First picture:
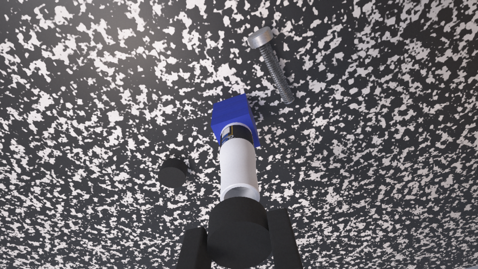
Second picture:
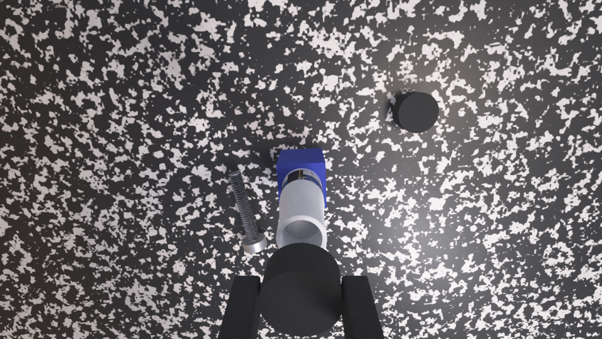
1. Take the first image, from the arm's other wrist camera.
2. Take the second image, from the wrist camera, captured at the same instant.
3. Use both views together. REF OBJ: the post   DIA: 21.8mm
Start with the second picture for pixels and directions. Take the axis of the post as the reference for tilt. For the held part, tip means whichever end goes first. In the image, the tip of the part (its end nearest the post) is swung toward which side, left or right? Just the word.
right

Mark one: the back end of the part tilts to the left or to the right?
left

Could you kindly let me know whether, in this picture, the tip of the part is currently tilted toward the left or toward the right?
The tip is tilted toward the right.

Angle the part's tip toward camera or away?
away

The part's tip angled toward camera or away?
toward

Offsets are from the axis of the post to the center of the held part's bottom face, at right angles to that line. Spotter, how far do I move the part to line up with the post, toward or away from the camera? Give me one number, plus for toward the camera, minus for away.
+5 mm

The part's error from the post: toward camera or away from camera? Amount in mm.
Away from camera, 5 mm.
